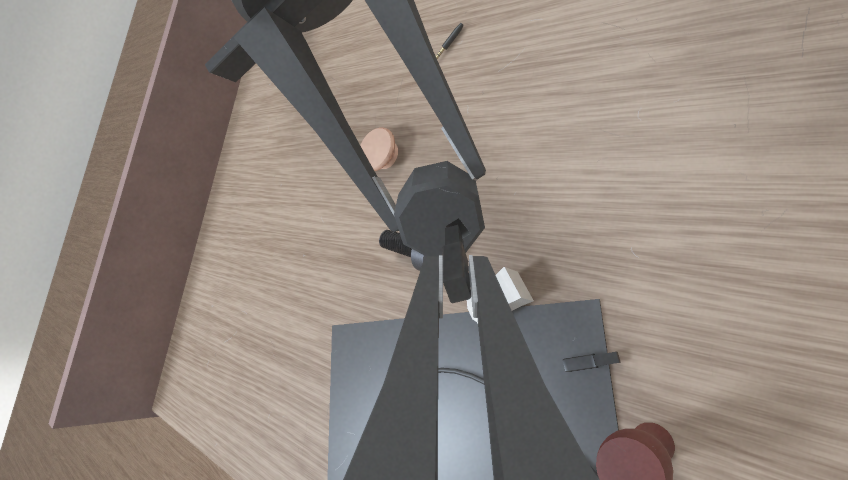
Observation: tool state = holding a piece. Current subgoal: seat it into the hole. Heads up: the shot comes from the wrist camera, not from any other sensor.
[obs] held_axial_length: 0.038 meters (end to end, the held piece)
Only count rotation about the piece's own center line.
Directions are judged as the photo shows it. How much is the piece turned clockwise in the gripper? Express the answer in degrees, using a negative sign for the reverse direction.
-16.1
